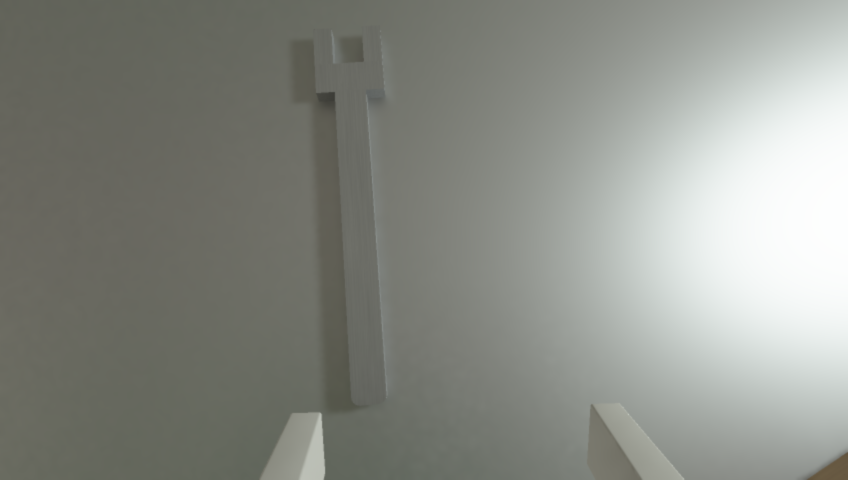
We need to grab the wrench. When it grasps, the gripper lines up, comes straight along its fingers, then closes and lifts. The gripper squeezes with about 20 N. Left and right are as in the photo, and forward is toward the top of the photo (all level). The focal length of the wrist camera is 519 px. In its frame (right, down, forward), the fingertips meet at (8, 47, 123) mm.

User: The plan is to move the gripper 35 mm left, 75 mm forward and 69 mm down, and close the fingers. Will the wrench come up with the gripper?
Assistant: Yes.

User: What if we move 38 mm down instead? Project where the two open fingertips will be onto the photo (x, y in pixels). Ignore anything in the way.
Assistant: (343, 422) and (548, 416)

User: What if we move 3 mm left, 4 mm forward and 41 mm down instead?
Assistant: (336, 407) and (535, 401)

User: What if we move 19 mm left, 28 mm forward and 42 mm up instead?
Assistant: (170, 309) and (546, 300)

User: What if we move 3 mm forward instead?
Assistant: (323, 429) and (587, 421)
